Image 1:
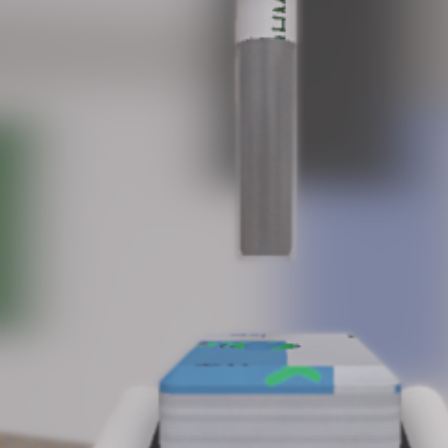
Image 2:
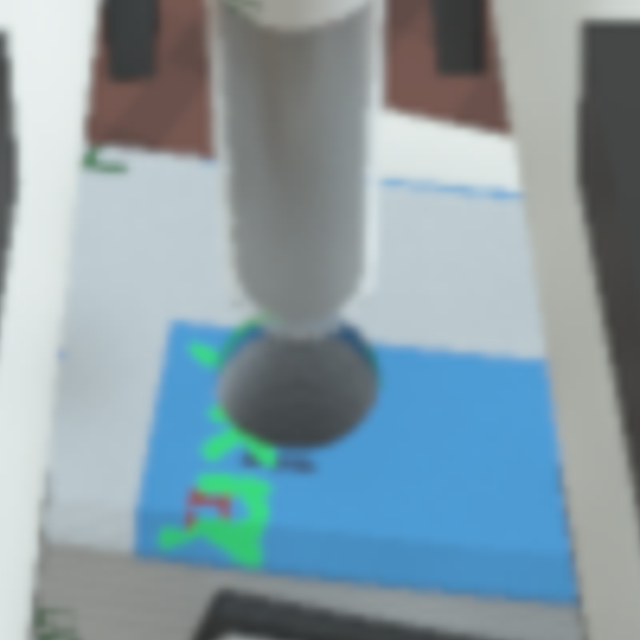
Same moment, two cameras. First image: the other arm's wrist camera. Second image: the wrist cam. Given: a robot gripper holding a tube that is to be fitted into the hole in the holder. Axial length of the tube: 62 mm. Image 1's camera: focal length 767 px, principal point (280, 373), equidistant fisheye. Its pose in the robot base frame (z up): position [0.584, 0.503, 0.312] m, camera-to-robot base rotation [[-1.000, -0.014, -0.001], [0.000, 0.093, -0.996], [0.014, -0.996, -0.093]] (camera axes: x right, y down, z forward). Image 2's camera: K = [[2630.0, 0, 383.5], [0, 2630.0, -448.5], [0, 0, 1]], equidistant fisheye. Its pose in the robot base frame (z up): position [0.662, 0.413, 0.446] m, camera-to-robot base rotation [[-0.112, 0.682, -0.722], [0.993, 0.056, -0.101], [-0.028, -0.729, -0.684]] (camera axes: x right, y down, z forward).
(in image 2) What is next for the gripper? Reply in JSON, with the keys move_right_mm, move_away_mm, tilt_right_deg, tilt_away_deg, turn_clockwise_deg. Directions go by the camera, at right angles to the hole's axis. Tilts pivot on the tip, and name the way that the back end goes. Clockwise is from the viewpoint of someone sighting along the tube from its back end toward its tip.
{"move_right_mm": -0.3, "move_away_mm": -0.1, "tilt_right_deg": 0, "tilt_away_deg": 0, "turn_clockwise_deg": 0}
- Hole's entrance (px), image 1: (264, 346)
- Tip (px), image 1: (265, 261)
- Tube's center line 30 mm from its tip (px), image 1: (266, 50)
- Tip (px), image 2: (299, 278)
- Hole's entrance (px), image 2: (296, 377)
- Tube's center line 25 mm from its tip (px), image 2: (295, 23)
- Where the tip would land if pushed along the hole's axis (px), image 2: (301, 376)
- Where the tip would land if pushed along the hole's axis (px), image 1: (265, 346)

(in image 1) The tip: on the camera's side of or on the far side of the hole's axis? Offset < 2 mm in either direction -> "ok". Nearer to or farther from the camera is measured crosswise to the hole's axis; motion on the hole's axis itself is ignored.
ok
